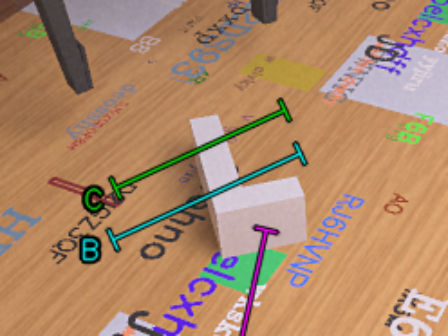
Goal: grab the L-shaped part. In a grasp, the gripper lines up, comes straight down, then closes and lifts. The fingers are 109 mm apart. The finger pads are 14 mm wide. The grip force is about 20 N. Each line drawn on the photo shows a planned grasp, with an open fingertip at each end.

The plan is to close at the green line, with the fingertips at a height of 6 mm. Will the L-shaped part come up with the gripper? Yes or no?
No
